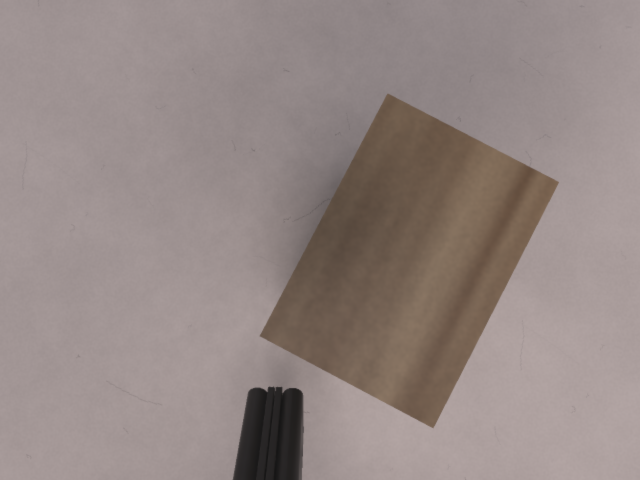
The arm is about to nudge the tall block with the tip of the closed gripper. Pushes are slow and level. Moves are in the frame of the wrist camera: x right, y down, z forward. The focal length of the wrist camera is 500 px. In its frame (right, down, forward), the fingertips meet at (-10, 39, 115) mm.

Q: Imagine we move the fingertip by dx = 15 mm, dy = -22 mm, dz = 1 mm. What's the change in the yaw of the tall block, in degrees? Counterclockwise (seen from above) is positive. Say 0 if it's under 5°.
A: 0
